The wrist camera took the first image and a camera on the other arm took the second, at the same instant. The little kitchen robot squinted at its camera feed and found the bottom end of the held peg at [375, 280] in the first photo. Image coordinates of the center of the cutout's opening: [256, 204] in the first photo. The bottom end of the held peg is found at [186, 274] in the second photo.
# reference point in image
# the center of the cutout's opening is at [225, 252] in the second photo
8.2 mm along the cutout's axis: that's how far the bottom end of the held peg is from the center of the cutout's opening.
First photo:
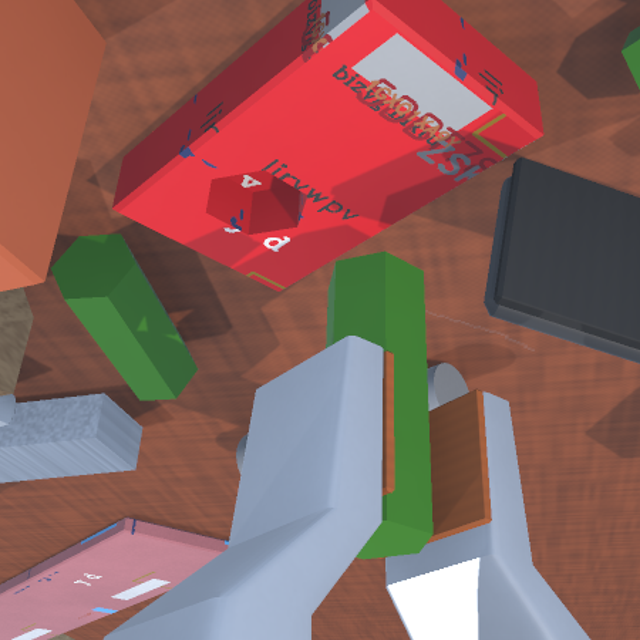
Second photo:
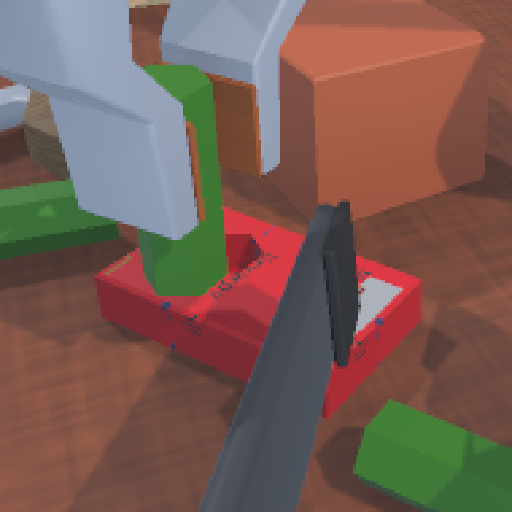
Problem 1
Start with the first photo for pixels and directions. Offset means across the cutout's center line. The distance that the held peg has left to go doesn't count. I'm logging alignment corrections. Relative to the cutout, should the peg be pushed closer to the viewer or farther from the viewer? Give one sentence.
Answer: It should be pushed closer to the viewer.

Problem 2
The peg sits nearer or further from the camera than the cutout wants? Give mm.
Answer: Further, 5.5 mm.

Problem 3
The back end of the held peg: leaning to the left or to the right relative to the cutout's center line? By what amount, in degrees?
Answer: 0°

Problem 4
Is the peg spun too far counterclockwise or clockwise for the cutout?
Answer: Counterclockwise

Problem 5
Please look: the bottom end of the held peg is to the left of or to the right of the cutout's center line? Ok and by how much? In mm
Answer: 17.4 mm right

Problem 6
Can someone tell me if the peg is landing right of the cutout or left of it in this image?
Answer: It's landing right of it.
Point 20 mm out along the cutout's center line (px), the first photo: [243, 327]
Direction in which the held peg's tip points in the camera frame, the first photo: [0.00, -0.81, 0.58]
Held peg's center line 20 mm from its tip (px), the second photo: [175, 176]
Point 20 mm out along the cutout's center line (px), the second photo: [215, 164]
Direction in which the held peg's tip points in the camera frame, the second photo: [-0.06, 0.87, 0.49]
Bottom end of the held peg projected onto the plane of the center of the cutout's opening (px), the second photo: [191, 311]
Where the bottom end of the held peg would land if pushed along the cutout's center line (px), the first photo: [375, 233]

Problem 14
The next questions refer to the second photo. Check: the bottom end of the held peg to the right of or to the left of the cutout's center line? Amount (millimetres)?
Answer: 7.3 mm left

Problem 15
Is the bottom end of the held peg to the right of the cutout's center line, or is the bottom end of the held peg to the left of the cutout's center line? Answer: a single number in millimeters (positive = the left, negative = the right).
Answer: 7.3
